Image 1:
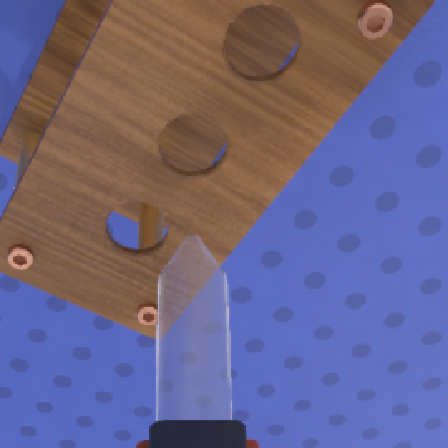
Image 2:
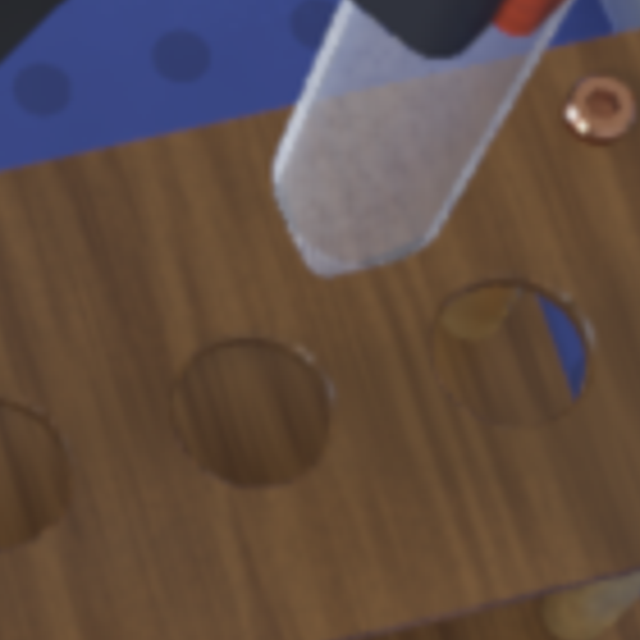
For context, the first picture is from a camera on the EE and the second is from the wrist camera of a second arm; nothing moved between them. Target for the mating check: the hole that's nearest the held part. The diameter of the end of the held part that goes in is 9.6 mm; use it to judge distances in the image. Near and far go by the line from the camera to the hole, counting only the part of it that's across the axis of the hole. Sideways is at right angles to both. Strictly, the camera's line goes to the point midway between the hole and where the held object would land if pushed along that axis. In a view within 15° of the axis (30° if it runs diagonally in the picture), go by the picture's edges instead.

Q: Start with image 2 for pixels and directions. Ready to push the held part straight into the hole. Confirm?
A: Yes. It's lined up and straight, so push it straight in.
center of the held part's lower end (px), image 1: (192, 241)
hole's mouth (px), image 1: (193, 146)
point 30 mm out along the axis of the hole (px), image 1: (194, 288)
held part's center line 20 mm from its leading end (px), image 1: (193, 347)
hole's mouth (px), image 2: (253, 409)
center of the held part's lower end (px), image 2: (325, 256)
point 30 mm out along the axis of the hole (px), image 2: (366, 184)
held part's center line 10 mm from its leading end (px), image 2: (369, 170)
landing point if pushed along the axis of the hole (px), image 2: (252, 405)
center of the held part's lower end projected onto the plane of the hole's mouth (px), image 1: (191, 146)
